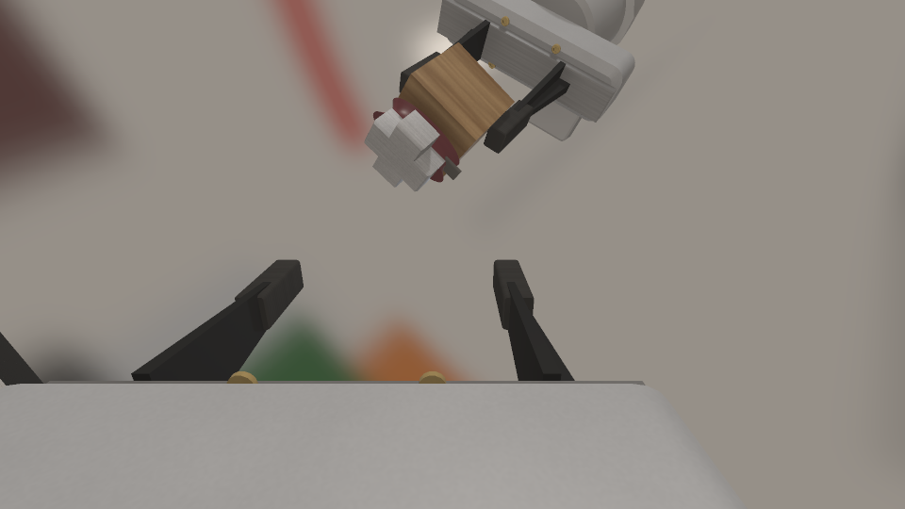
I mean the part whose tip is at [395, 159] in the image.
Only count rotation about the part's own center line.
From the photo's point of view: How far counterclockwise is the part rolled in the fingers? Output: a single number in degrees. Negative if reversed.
-20
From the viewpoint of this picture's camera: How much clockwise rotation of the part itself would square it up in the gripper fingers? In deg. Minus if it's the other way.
-20
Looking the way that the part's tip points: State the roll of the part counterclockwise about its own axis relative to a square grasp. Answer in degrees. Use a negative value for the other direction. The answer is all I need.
20
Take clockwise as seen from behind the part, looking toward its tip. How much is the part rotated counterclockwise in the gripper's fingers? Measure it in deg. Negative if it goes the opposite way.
20
